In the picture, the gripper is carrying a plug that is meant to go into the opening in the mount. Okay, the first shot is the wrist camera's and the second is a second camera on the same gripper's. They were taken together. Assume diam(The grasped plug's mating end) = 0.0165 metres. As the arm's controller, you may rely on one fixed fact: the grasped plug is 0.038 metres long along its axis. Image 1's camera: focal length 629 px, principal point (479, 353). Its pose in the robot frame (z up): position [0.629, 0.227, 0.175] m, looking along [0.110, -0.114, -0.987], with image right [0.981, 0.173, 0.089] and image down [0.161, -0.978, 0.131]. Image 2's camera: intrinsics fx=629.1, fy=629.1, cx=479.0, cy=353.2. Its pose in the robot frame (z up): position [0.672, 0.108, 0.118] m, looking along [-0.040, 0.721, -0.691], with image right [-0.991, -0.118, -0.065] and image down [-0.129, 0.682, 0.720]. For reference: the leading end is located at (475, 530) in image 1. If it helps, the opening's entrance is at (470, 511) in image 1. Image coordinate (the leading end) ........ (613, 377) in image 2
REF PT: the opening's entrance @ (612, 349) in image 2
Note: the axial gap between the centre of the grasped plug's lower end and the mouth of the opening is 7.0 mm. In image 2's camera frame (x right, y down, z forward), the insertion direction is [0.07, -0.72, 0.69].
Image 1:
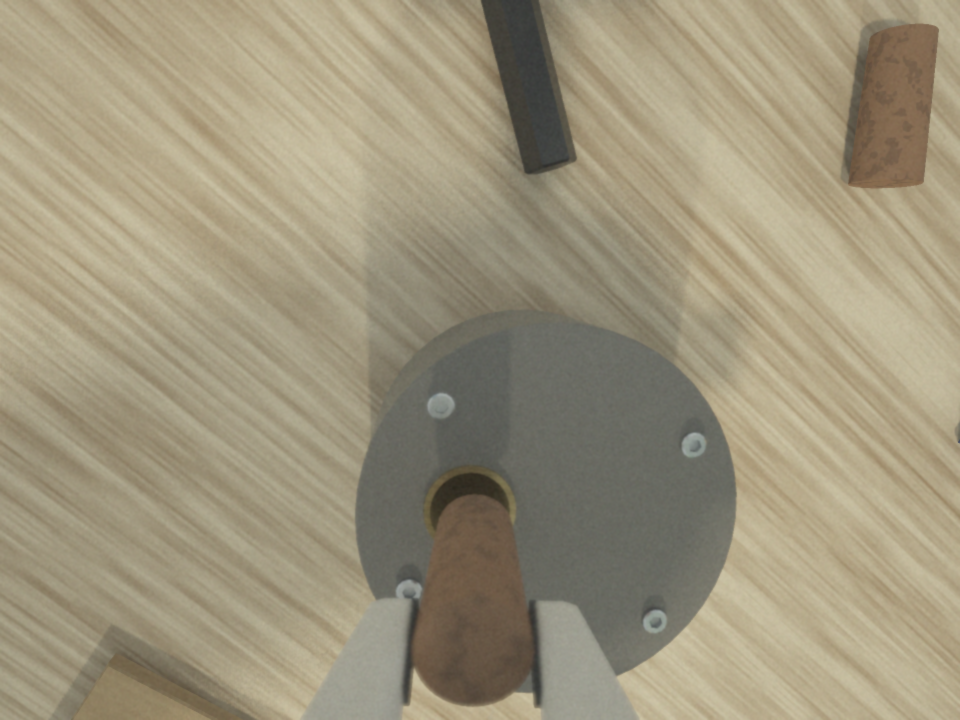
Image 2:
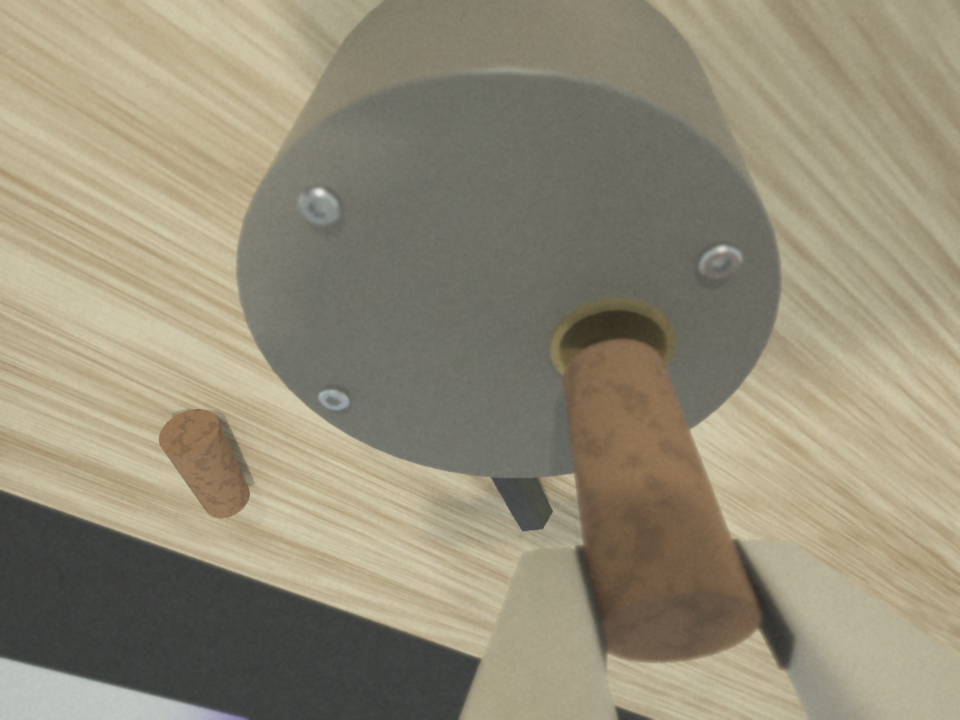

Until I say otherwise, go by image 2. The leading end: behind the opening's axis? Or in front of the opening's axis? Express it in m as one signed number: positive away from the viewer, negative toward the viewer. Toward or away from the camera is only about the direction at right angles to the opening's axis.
-0.0013

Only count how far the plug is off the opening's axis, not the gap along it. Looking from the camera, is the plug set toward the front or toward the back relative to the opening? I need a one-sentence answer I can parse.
It is set toward the front.

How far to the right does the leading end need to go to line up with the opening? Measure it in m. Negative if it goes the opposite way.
0.0003

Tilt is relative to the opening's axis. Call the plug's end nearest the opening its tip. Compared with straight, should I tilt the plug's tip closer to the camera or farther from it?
Closer to the camera.
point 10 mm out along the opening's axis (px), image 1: (473, 530)
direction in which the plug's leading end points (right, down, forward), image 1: [0.00, -0.18, 0.98]
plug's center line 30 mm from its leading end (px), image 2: (658, 558)
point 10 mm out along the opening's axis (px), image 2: (617, 397)
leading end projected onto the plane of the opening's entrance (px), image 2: (609, 344)
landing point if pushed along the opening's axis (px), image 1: (472, 516)
